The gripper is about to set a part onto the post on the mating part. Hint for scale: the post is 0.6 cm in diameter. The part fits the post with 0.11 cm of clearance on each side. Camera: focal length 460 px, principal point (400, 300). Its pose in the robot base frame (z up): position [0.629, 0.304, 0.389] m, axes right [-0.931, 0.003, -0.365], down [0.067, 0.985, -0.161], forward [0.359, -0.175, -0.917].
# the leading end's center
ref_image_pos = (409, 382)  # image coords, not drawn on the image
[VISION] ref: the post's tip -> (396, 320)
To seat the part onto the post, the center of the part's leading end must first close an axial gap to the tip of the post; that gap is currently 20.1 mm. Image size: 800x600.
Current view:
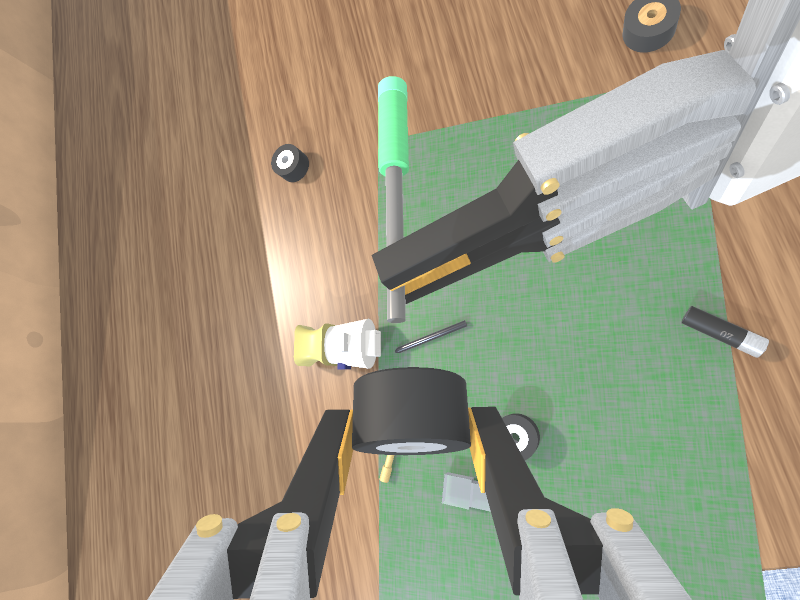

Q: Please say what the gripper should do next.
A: Swing the part's back end 7° farther from the camera, pivoting on its leading end. Shift the part 3.8 mm left. Then push it straight on.
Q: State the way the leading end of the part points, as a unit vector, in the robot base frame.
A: [0.11, -0.96, -0.24]
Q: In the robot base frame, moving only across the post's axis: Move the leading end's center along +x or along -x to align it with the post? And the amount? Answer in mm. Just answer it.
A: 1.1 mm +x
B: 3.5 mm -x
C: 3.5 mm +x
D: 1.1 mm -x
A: C
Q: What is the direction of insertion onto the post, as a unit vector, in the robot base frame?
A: [0.07, -0.99, -0.14]
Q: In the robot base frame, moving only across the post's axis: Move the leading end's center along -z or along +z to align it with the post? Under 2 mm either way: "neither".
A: neither
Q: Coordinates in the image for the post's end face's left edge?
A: (387, 320)
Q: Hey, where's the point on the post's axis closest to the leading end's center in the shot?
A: (397, 383)
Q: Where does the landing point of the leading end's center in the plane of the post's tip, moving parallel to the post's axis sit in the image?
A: (408, 320)
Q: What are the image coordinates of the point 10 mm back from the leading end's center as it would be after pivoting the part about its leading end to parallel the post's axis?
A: (410, 416)
